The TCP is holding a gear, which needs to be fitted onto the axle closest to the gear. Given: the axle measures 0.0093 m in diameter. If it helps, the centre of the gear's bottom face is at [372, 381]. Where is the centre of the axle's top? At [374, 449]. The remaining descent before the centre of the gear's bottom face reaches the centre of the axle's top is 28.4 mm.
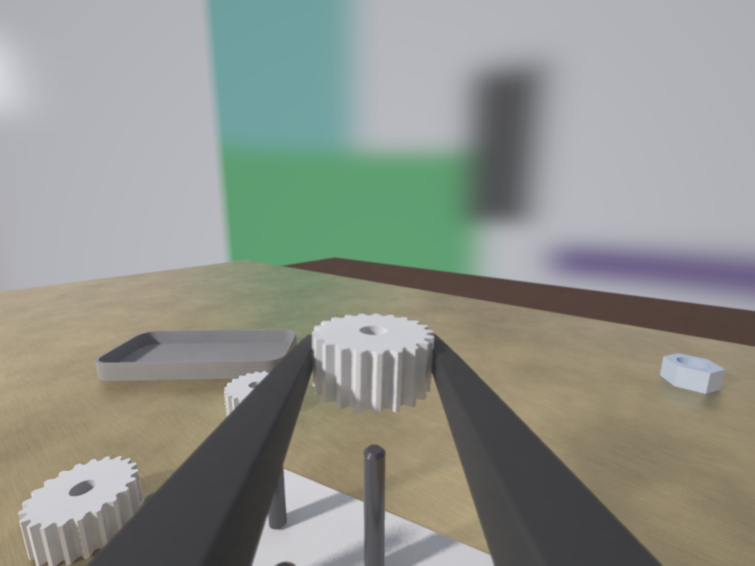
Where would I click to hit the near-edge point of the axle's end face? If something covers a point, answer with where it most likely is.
[374, 454]
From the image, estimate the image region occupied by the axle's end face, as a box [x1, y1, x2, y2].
[367, 444, 381, 454]
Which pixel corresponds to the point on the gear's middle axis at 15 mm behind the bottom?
[372, 346]
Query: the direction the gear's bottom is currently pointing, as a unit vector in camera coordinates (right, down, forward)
[-0.03, 0.98, 0.19]
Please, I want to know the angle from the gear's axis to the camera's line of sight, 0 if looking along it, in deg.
63
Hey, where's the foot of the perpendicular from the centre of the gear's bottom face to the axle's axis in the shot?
[374, 386]
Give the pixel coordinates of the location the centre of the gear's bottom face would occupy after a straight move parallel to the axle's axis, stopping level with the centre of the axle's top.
[372, 442]
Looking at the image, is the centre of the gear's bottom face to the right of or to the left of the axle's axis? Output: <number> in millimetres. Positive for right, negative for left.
-1.1
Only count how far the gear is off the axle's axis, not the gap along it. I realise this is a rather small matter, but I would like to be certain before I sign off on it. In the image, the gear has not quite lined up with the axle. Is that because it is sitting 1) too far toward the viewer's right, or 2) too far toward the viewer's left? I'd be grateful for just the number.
2
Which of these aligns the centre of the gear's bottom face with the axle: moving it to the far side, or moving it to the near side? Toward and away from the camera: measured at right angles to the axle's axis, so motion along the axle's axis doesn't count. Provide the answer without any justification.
Near side
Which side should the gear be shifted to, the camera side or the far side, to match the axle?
The camera side, 4.0 mm.
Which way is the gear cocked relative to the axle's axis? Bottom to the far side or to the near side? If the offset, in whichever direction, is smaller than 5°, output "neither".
neither
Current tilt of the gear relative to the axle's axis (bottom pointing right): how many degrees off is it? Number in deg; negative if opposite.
-1
